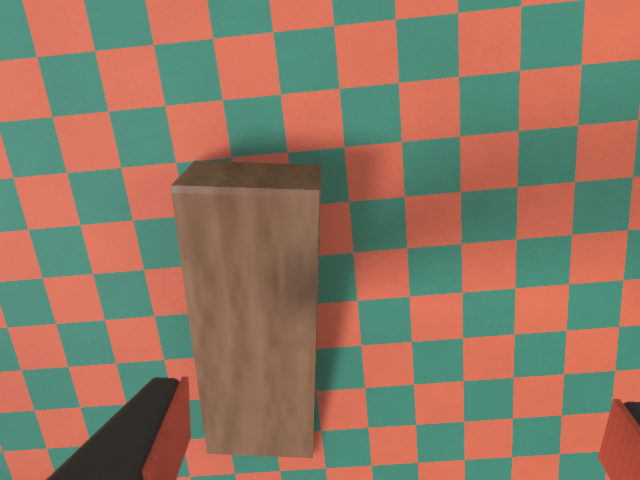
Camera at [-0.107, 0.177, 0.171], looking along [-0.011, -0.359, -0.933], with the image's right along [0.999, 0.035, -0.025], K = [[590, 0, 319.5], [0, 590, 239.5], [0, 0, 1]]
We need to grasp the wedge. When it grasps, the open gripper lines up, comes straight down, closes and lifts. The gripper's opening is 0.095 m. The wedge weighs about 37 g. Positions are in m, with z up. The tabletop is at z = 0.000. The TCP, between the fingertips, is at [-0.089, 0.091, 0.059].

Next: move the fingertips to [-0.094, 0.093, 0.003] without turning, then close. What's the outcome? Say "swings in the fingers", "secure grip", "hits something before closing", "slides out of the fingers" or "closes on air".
hits something before closing
